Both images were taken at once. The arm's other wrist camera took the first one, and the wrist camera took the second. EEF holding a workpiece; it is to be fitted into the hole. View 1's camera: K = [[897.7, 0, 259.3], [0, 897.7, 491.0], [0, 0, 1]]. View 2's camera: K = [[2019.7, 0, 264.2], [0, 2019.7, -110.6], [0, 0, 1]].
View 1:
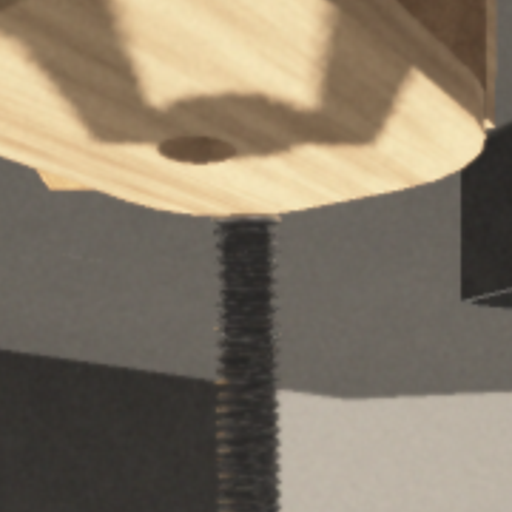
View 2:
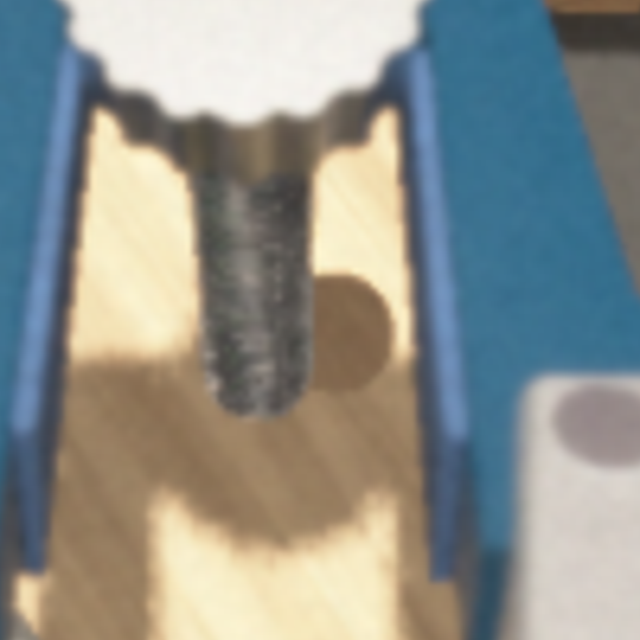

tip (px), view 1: [245, 216]
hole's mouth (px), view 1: [196, 150]
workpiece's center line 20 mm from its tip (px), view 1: [248, 392]
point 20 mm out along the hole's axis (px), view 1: [196, 320]
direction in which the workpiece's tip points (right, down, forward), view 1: [-0.01, -0.98, -0.22]
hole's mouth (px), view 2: [335, 330]
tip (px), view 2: [257, 371]
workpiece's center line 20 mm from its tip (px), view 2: [253, 248]
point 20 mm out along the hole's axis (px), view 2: [344, 268]
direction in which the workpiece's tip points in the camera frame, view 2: [0.01, 0.59, 0.81]
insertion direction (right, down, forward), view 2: [0.00, 0.41, 0.91]
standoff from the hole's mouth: 9.1 mm
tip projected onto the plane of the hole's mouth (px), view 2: [258, 395]
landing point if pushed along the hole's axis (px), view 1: [246, 135]
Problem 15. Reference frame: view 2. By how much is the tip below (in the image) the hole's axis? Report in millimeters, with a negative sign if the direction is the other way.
4.9
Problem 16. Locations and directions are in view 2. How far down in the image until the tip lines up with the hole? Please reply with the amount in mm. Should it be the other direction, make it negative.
-4.9
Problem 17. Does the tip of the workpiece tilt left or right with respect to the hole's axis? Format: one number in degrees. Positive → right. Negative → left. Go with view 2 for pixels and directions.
1
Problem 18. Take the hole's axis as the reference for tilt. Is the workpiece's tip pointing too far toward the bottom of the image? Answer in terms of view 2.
Yes
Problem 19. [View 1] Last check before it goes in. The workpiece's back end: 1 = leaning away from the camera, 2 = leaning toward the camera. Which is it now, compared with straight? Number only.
1
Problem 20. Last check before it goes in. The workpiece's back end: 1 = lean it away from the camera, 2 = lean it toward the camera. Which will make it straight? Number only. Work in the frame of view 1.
2
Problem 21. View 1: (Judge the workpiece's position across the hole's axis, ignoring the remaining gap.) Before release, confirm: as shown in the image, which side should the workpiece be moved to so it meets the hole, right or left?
Left
